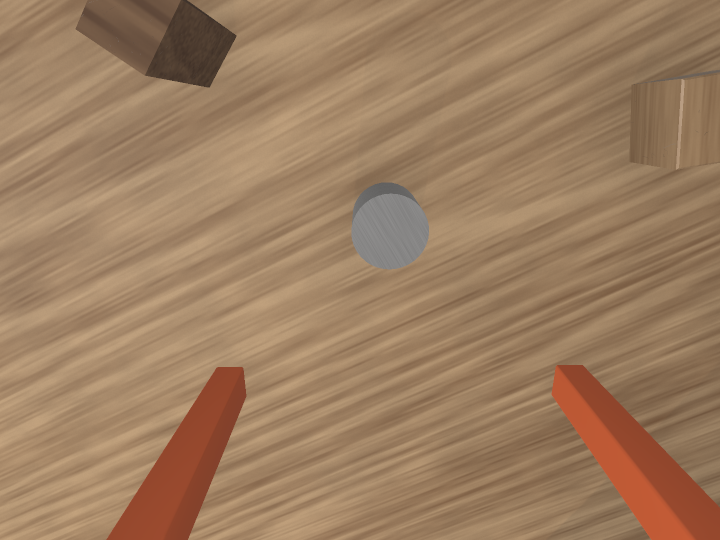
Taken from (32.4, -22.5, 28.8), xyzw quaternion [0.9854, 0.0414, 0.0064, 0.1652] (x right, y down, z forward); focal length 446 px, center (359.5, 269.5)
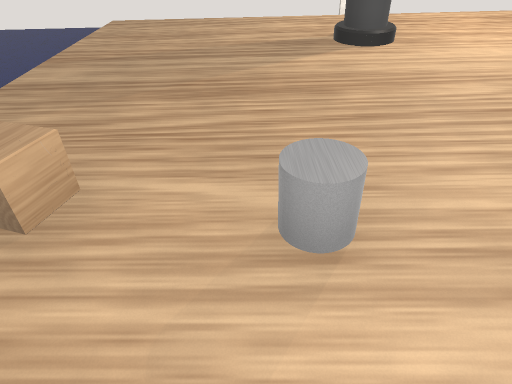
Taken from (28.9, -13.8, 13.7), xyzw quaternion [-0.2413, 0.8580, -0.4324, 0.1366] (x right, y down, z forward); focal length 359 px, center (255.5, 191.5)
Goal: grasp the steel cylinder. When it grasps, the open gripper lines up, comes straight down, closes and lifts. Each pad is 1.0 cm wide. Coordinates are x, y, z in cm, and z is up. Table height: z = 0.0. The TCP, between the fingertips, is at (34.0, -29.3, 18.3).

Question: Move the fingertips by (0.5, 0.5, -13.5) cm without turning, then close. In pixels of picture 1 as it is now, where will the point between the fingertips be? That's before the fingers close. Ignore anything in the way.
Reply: (389, 238)

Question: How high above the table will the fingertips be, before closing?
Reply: 4.8 cm

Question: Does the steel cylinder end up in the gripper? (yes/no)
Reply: no
